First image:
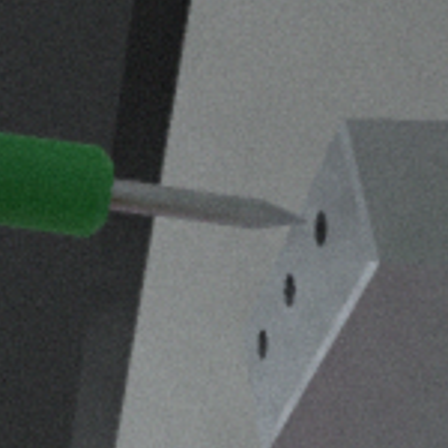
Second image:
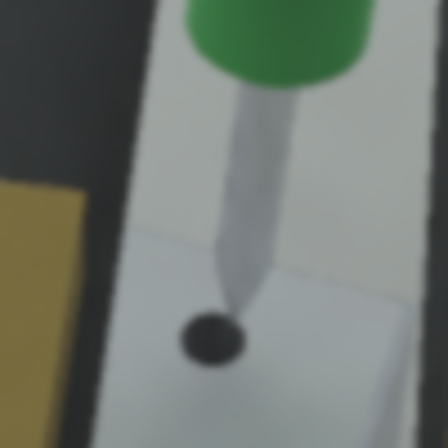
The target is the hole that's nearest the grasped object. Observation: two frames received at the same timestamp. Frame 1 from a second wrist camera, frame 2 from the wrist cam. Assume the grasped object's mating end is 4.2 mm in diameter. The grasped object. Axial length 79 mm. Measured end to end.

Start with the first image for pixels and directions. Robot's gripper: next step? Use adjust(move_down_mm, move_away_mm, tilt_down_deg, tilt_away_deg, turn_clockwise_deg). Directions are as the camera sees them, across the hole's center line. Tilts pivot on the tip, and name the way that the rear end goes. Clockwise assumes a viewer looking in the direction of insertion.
adjust(1.1, 1.0, 7, -3, 0)
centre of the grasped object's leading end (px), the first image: [305, 220]
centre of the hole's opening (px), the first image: [320, 228]
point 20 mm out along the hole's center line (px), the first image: [176, 225]
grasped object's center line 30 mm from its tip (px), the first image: [87, 190]
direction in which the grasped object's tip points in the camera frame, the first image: [0.99, 0.14, -0.02]
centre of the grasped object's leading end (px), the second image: [234, 321]
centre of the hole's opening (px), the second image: [213, 339]
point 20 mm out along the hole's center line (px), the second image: [222, 166]
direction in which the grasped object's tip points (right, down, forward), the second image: [-0.15, 0.77, 0.61]
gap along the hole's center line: 0.25 cm
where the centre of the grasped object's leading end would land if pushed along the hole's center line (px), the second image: [233, 342]
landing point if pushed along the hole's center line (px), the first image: [323, 221]
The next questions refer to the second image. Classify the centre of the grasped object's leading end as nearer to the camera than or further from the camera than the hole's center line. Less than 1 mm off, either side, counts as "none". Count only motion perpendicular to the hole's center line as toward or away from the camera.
none
